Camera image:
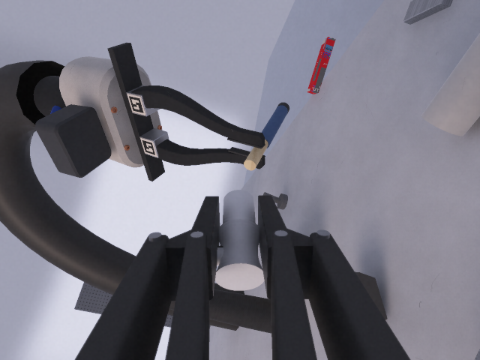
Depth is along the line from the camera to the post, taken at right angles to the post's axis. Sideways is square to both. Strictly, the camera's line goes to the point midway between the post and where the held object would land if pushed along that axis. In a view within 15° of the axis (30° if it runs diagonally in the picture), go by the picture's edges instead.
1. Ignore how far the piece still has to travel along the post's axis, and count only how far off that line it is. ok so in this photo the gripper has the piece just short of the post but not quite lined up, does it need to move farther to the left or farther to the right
farther to the left
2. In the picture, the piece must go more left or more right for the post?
More left
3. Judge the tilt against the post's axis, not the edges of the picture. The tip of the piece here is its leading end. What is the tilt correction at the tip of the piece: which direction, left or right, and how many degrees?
Right, 20°
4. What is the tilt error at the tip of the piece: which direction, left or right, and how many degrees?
Left, 20°
